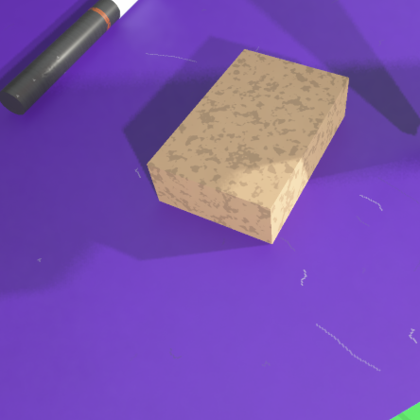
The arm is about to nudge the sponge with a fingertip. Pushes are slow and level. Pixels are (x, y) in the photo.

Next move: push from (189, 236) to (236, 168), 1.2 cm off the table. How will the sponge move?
It slides along with almost no turn.
